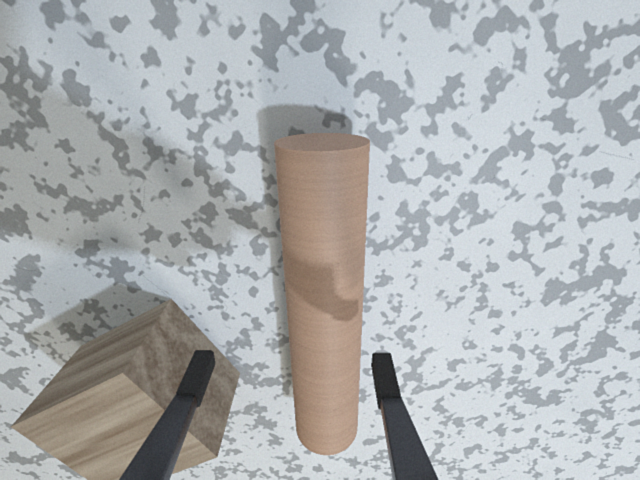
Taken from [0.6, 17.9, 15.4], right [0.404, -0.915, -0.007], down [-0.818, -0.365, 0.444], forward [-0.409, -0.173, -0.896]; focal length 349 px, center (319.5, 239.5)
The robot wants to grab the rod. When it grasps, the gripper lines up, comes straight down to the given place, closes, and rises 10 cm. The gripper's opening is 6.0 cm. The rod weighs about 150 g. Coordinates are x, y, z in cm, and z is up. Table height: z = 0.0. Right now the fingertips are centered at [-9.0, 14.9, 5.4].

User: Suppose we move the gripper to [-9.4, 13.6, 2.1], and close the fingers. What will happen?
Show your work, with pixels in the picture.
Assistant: Open fingertips: [258, 317] and [382, 318]
Their height above the table: 2.1 cm
Way in: clear.
The fingers overlap it by 1.6 cm from their tips.
Width at the pads: 3.6 cm
Once gripped, the pads press on it about 10° from head-on.
Weight: about 150 g
Center of mass: [324, 313], 0.1 cm horizontally from the middle of where it's gripped
The pads can hold that.
Answer: It's held firmly, and lifts cleanly.

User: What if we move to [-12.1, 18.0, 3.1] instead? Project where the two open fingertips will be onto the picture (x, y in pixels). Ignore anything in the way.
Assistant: [145, 343] and [274, 345]

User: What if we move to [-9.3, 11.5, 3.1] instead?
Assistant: [297, 345] and [426, 347]

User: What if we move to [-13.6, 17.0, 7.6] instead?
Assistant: [107, 467] and [269, 469]

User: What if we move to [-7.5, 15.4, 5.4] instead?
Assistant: [211, 323] and [377, 325]

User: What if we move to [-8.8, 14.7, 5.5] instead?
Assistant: [221, 356] and [379, 358]
